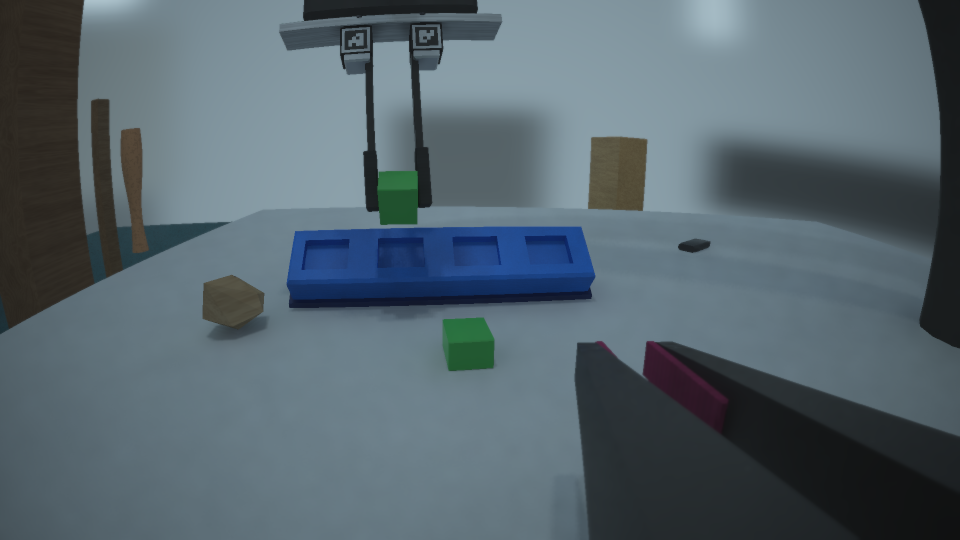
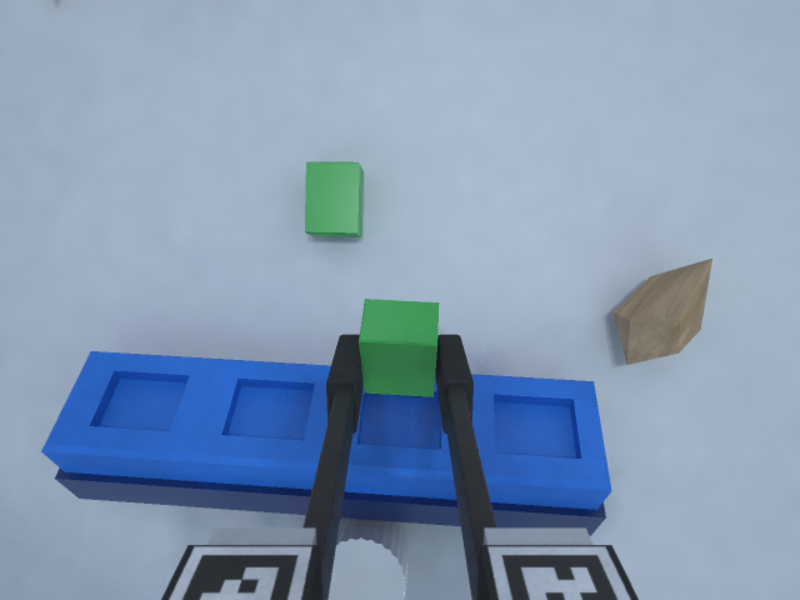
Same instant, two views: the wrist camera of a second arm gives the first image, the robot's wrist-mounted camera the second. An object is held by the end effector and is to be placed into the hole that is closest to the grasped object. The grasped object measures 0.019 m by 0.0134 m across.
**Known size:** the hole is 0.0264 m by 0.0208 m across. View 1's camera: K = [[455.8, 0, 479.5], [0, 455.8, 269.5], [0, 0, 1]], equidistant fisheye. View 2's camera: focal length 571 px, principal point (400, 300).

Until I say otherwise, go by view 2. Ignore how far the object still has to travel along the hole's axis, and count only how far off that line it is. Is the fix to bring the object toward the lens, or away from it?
Away from the lens, 2.2 mm.
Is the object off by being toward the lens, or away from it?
Toward the lens, 2.2 mm.
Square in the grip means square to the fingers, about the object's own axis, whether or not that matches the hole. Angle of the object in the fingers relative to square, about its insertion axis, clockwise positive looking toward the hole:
+4°
